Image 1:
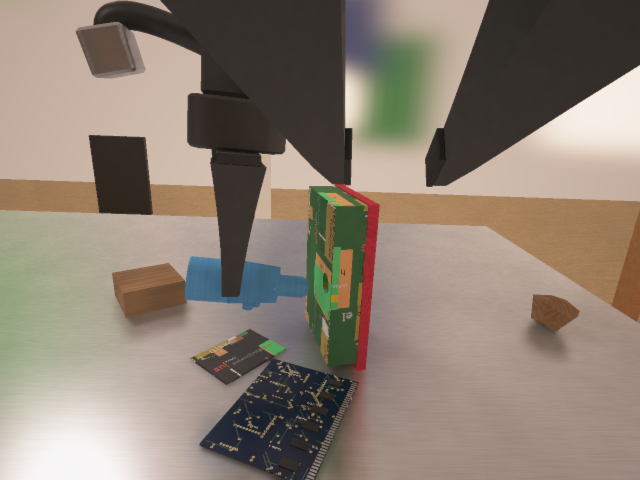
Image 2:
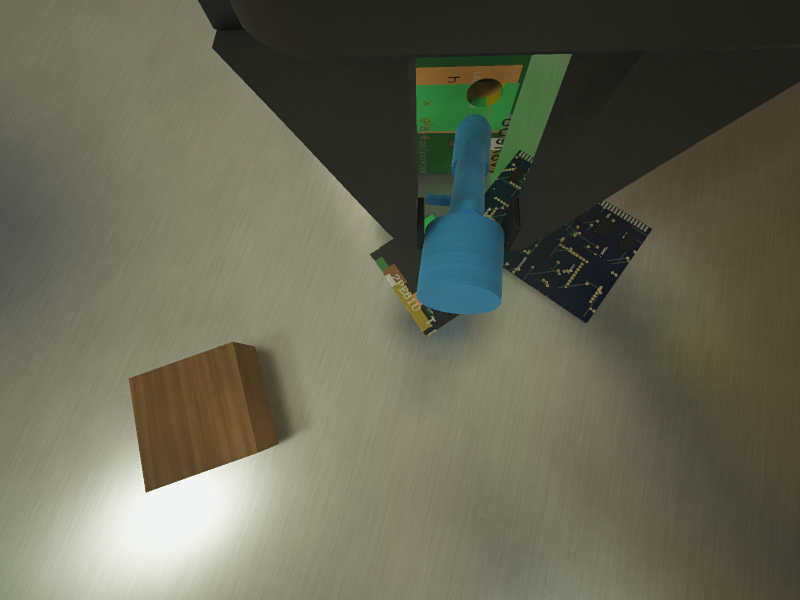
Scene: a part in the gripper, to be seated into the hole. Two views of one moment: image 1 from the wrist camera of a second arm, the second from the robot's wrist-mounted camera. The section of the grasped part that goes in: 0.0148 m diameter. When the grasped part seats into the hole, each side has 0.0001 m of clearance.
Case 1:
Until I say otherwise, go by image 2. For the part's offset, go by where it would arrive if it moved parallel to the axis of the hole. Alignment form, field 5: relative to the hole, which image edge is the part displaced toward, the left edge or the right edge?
Left edge
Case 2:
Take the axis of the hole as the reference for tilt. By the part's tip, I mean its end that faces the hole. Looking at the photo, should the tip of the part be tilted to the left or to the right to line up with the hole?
To the left.
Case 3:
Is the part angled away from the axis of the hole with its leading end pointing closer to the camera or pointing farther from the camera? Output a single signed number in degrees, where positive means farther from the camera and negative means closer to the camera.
8
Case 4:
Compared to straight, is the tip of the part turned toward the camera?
No
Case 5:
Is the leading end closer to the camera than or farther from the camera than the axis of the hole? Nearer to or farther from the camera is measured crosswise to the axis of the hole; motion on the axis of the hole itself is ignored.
Farther
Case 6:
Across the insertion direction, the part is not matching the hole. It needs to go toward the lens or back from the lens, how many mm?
Toward the lens, 3.1 mm.
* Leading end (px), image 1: (307, 287)
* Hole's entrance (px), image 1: (325, 283)
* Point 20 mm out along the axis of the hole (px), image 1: (297, 285)
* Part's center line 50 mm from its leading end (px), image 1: (234, 281)
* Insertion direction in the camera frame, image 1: [0.97, -0.04, 0.25]
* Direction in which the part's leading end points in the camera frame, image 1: [0.97, 0.10, 0.20]
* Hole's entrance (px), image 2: (484, 93)
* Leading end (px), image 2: (474, 125)
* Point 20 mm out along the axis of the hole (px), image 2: (485, 134)
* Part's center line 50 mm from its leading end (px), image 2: (464, 227)
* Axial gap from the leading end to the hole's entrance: 12.2 mm
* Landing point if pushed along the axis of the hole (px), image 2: (473, 100)
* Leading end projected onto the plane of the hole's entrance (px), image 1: (323, 286)
